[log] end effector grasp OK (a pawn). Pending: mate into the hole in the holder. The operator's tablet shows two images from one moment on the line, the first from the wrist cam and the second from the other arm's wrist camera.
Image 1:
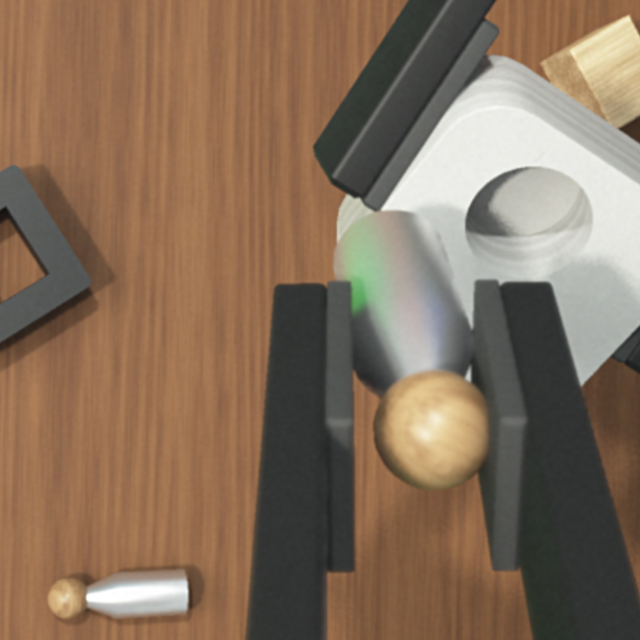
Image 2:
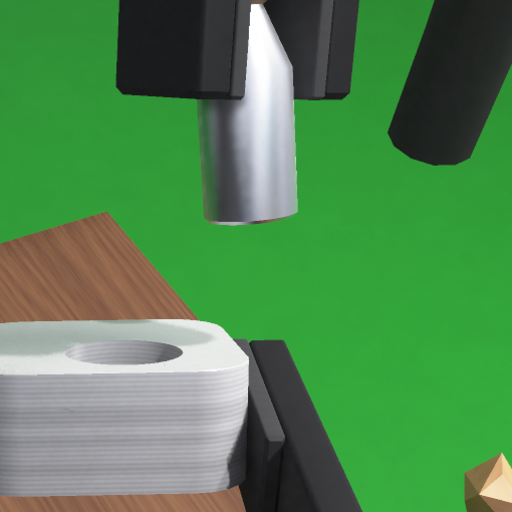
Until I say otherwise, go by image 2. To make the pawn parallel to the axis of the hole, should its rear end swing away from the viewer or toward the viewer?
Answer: Away
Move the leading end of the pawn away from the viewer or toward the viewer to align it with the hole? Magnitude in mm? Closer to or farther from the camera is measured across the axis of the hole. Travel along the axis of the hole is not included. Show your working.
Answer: Image 2: leading end at (250, 217), hole at (123, 351)
Image 1: leading end at (388, 256), hole at (528, 223)
Let g be the gap along the axis, d the offset away from image 2's camera, and s the offset to the right in image 2
s ≈ 17.0 mm
In image 2 it looks 18.4 mm out along the axis: 0.98 g + 0.21 d - 0.01 s = 18.4
In image 1 it looks -16.1 mm across the axis (right is positive): -0.84 d - 0.54 s = -16.1
Solving: g = 17.2 mm, d = 8.2 mm
=> 8.2 mm toward
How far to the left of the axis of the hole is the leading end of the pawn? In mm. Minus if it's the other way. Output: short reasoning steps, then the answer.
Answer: Leading end at (250, 217), hole at (123, 351)
Gap along the axis ≈ 17.2 mm
Pushed straight in, it lands at (247, 340)
Its miss has a component of 124.1 px to the right
Scale that way ≈ 7.31 px/mm
Offset = 124.1 / 7.31 = 17.0 mm
=> -17.0
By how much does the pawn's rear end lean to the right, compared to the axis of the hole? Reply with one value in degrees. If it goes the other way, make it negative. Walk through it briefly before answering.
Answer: Leading end at (250, 217)
10 mm back along its center line: (246, 143)
If it were straight, that would be at (252, 143)
The difference has a component of 5.6 px to the left
At about 7.53 px/mm, that's 5.6 / 7.53 = 0.7 mm
Its rear end leans asin(0.7 / 10) = 4° that way, so its leading end points to the right
=> -4
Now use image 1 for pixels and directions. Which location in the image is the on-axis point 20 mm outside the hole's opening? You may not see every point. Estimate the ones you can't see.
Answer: (548, 309)
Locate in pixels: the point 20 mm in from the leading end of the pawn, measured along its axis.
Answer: (414, 355)
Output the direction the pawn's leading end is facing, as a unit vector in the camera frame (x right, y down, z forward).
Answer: [-0.10, -0.53, 0.84]
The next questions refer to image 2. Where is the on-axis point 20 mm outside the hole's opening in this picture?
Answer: (122, 202)
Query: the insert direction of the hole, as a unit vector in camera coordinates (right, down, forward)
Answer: [0.02, 0.98, 0.22]
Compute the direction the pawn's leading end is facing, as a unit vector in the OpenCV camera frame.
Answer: [0.10, 0.96, 0.27]
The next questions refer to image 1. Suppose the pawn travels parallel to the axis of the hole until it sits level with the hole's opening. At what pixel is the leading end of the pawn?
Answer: (384, 186)
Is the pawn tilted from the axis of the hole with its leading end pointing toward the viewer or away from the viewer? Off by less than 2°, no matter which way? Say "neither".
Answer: neither
